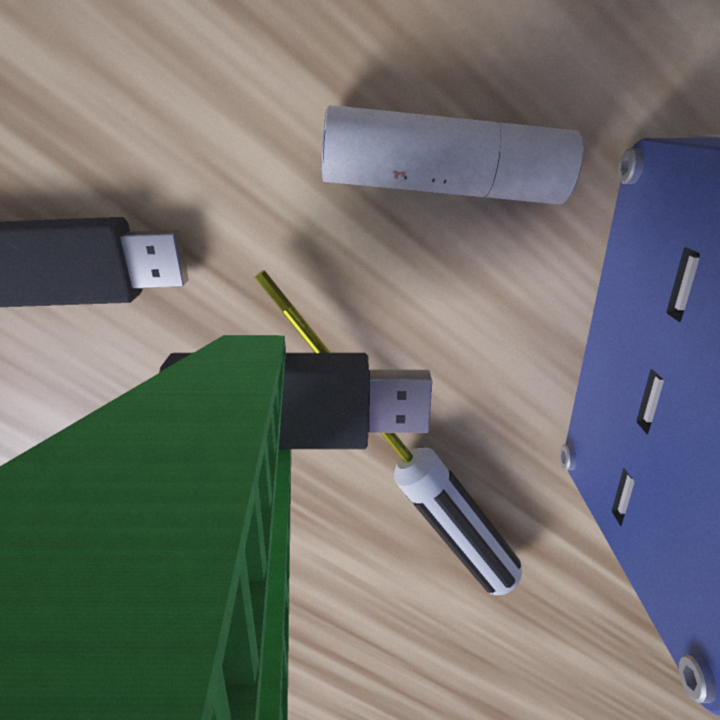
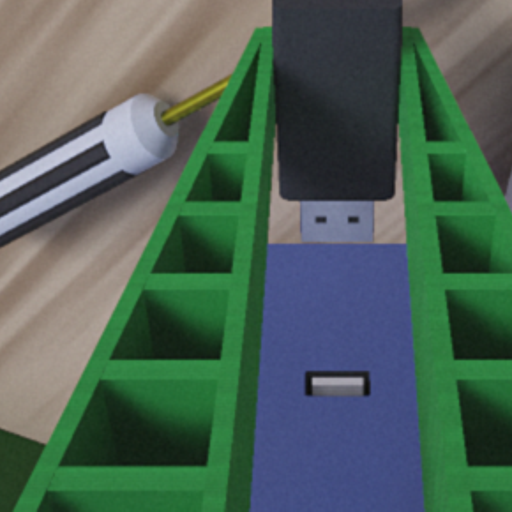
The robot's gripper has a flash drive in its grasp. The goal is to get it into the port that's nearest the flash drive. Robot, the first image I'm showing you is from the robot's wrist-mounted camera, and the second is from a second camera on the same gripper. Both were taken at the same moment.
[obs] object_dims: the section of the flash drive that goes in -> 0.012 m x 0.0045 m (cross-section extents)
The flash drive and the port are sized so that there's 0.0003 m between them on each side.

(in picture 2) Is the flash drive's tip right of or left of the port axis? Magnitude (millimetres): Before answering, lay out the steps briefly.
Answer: Tip at (337, 231), port at (337, 383)
Gap along the axis ≈ 43.1 mm
Pushed straight in, it lands at (337, 383)
Its miss has a component of 0.3 px left
Scale that way ≈ 5.26 px/mm
Offset = 0.3 / 5.26 = 0.1 mm
So: 0.1 mm left

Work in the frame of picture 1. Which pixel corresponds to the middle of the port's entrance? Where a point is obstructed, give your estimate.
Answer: (649, 401)

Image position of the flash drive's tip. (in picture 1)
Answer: (429, 401)

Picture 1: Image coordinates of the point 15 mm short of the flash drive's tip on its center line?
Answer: (352, 401)

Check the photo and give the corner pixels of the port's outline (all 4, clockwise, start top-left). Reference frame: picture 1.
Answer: (650, 367), (664, 379), (647, 435), (635, 421)

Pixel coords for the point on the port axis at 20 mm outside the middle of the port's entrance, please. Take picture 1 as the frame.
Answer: (547, 401)

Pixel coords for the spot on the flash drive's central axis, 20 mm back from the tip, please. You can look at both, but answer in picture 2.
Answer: (337, 145)

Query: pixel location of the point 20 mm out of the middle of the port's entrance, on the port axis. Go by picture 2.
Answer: (337, 317)

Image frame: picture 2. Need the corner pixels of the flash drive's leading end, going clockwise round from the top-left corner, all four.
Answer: (301, 220), (372, 220), (373, 243), (300, 243)

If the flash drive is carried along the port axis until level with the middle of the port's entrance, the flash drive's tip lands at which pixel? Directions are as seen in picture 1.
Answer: (649, 402)
